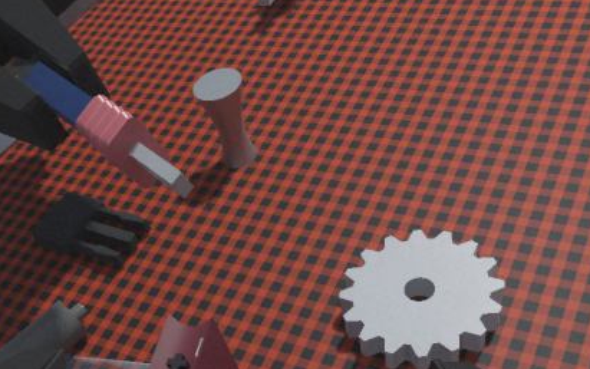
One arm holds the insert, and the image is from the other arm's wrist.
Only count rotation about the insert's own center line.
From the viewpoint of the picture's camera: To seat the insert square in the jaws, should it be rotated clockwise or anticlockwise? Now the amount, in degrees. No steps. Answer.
10° clockwise
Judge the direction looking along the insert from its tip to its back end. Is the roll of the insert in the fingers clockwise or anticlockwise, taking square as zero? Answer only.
anticlockwise
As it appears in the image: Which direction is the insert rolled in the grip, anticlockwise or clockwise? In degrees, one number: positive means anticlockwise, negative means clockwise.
10
